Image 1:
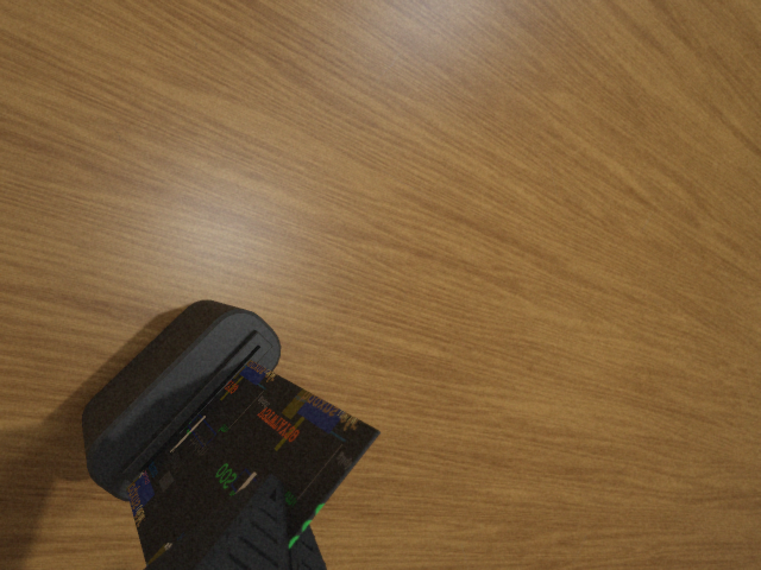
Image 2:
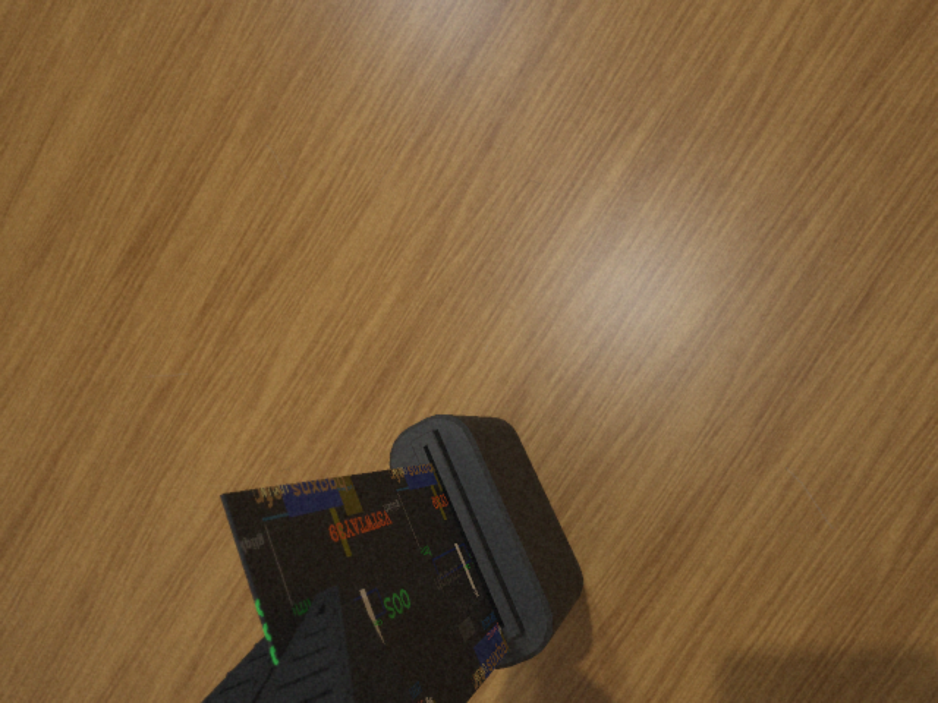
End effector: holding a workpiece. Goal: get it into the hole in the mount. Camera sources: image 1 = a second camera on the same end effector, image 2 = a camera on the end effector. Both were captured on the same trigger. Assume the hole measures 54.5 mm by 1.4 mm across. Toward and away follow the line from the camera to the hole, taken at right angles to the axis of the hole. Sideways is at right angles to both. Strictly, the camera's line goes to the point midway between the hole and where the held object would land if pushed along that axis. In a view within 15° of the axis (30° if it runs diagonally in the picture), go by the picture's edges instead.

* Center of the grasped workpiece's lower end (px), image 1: (192, 421)
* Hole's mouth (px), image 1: (202, 405)
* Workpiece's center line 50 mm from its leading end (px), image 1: (235, 476)
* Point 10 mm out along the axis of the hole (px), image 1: (210, 413)
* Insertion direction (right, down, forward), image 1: [-0.53, -0.04, 0.85]
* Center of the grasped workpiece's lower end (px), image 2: (467, 553)
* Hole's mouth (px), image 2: (462, 533)
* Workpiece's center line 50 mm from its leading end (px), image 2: (385, 600)
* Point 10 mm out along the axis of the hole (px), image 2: (449, 539)
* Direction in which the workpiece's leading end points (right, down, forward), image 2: [0.33, 0.11, 0.94]
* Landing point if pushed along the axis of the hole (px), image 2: (471, 552)
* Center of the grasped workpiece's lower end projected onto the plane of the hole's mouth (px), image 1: (191, 419)
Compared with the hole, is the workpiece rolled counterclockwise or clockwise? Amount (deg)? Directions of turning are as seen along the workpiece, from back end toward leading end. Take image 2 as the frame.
Clockwise, 1 deg
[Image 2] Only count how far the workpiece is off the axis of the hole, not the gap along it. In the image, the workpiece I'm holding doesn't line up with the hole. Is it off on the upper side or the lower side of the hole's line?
lower
